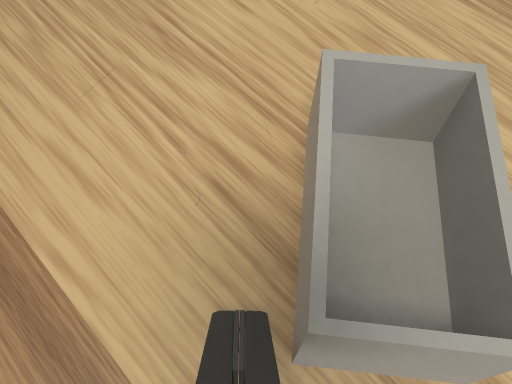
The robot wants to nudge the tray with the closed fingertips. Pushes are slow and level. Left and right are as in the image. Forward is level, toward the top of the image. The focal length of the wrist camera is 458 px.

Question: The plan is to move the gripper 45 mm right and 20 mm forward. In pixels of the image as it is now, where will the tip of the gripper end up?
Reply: [376, 257]

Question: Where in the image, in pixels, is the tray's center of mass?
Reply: [388, 215]

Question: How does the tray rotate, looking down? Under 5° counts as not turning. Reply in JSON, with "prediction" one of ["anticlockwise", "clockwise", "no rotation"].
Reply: {"prediction": "anticlockwise"}
